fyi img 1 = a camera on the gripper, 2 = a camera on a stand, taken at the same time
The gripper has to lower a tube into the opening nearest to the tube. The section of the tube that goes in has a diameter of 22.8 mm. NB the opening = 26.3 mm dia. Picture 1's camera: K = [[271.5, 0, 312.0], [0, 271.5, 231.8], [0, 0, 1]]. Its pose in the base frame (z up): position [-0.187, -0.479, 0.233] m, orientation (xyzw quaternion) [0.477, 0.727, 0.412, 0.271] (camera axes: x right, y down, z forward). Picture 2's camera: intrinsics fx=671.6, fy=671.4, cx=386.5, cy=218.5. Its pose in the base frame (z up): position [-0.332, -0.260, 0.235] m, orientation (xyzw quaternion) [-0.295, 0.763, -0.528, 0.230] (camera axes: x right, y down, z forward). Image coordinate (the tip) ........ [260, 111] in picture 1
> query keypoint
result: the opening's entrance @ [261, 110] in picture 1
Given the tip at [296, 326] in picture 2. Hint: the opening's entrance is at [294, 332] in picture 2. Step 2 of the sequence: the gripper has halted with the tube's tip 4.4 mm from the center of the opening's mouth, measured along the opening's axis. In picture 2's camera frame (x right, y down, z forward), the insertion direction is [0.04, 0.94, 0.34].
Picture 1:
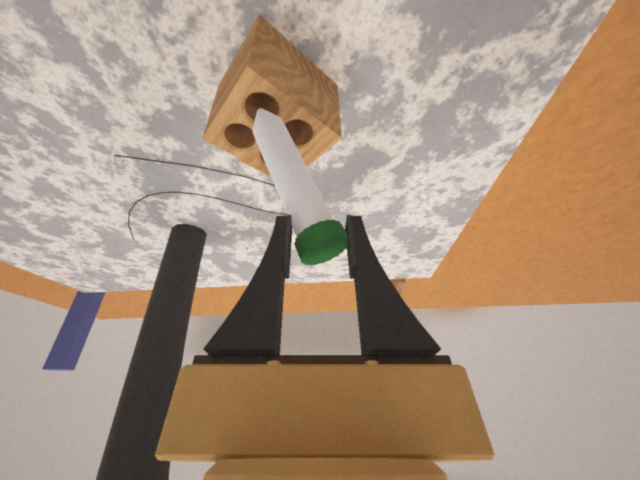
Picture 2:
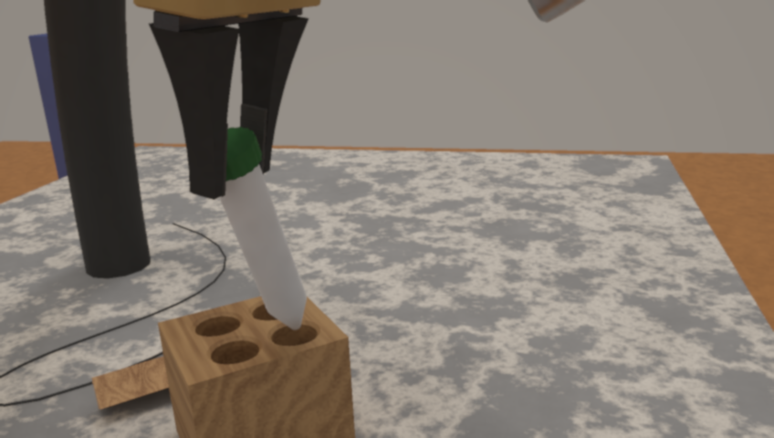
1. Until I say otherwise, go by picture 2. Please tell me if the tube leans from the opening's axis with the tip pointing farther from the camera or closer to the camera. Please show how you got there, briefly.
If it were straight, the tube would be seen about 62° from end-on
It's seen about 44° from end-on
Its tail end leans 62 - 44 = 18° closer to the camera, so its tip points farther from the camera
Answer: farther

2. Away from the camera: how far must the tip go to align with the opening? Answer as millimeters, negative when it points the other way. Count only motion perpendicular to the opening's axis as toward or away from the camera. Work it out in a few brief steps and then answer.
Picture 2: tip at [296, 326], opening at [294, 332]
Picture 1: tip at [260, 111], opening at [261, 110]
Let g be the gap along the axis, d the offset away from picture 2's camera, and s the offset to the right in picture 2
s ≈ 1.4 mm
In picture 2 it looks 3.4 mm out along the axis: 0.88 g + 0.48 d = 3.4
In picture 1 it looks -0.5 mm across the axis (right is positive): -0.68 d - 0.73 s = -0.5
Solving: g = 4.3 mm, d = -0.8 mm
Answer: +0.8
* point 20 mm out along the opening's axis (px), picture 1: [259, 127]
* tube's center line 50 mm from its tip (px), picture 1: [281, 156]
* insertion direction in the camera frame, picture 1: [0.00, -0.86, 0.51]
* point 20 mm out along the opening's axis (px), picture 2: [290, 301]
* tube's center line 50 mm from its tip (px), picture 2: [271, 263]
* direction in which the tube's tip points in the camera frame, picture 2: [0.17, 0.75, 0.63]
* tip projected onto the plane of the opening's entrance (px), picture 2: [296, 332]
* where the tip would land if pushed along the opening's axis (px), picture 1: [261, 108]
